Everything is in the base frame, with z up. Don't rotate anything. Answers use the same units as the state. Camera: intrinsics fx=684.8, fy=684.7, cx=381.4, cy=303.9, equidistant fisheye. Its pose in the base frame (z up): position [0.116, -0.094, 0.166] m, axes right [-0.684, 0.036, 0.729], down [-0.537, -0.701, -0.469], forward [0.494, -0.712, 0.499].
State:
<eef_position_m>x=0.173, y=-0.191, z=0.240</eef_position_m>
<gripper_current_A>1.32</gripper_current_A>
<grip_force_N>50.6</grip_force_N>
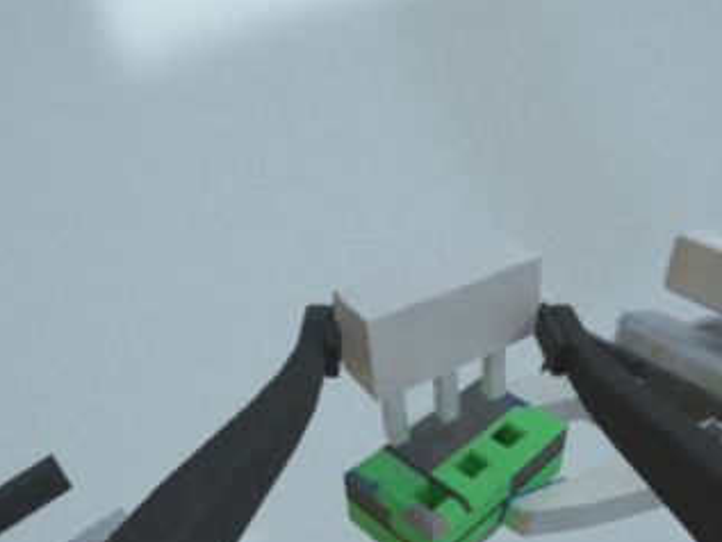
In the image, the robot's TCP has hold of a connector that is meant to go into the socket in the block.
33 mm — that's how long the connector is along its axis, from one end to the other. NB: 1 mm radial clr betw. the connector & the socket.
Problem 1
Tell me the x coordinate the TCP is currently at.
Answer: 0.173
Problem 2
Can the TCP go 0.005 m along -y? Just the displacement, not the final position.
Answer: x=0.000, y=-0.005, z=0.000
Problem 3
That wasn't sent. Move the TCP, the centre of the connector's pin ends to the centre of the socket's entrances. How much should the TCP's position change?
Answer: x=-0.009, y=-0.008, z=-0.001
